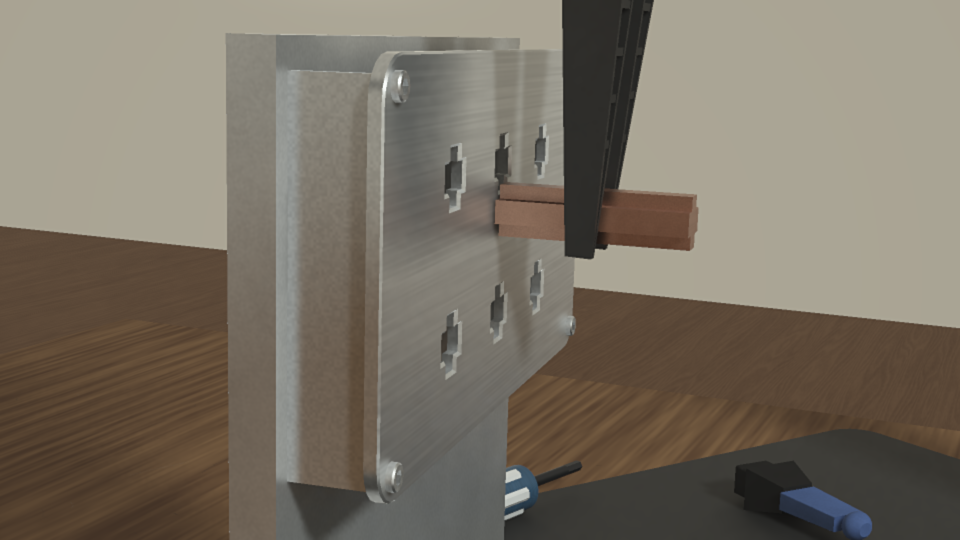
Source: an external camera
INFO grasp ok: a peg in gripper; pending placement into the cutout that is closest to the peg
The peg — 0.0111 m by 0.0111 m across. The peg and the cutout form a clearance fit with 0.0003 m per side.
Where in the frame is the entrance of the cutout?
[503, 163]
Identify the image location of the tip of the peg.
[503, 208]
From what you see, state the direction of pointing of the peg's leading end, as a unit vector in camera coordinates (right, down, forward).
[-0.95, -0.08, 0.31]
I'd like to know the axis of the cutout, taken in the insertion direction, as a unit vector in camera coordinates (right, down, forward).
[-0.96, -0.08, 0.28]
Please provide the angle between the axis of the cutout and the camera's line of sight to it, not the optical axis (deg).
74°
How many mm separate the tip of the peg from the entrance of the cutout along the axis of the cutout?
1 mm
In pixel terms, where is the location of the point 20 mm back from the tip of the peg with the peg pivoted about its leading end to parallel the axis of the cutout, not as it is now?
[594, 215]
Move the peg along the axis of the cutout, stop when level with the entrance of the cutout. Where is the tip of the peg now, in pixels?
[500, 208]
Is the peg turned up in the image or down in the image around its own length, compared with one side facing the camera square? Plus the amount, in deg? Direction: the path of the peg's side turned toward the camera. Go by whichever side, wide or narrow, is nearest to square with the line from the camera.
Down, 8°
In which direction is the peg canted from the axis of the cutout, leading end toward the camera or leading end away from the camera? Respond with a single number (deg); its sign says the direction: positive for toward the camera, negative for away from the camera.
-1
